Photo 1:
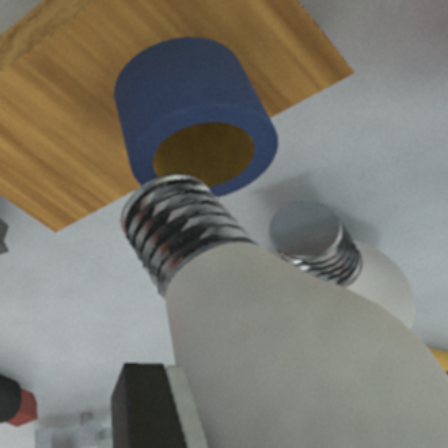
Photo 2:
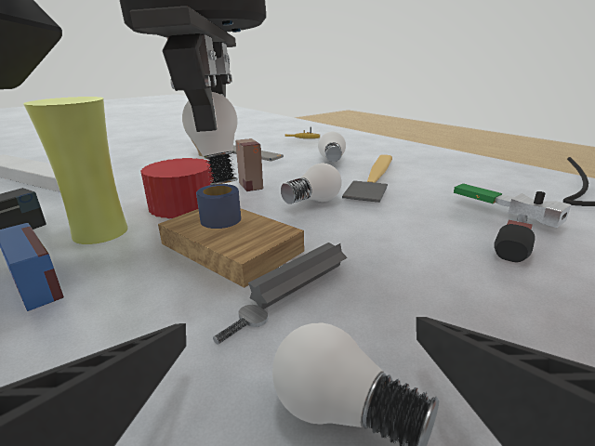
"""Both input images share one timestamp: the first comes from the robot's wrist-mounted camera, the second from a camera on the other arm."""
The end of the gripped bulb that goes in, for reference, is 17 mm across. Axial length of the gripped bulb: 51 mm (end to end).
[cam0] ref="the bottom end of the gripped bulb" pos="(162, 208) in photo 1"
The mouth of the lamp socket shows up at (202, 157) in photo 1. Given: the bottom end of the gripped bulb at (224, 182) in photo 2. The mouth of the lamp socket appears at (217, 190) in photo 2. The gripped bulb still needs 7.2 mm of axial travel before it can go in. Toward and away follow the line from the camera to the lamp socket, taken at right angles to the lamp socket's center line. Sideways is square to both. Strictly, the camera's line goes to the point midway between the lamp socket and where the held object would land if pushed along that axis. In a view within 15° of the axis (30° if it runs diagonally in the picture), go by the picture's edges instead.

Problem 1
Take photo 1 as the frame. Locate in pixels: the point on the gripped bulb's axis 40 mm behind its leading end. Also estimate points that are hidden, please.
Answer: (329, 437)
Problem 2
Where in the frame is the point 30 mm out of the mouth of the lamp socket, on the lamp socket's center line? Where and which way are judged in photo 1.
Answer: (260, 314)
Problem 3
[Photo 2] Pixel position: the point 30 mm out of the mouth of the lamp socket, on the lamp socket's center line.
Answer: (211, 141)
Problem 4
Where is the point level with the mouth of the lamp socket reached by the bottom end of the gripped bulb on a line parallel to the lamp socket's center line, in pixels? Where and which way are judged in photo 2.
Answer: (225, 194)
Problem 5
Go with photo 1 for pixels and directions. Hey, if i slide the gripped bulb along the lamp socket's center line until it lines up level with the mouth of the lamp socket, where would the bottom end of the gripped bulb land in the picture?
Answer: (154, 177)
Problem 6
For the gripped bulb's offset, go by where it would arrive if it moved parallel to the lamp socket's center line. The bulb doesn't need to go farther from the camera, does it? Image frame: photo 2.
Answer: Yes, it does.
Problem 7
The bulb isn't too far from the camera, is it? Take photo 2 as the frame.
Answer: No, it isn't.
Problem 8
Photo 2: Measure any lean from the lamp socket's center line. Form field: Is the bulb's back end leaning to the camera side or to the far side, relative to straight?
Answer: The back end leans 15.7° to the far side.
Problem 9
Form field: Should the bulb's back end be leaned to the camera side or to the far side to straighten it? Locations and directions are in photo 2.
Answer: The back end should be leaned 15.7° to the camera side.
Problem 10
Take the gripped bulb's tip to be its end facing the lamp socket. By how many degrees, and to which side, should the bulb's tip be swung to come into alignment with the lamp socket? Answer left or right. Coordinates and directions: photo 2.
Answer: 6.6 degrees, left
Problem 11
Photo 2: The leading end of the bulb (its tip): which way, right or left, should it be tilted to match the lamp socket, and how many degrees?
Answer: Left, 6.6°
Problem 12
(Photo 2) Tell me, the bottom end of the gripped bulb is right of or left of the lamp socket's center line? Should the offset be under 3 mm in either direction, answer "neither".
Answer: Right
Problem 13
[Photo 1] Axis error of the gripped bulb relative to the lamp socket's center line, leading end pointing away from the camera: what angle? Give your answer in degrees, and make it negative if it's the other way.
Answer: 2.5
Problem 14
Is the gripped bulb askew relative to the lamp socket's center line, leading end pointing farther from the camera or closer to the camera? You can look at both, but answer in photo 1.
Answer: Farther
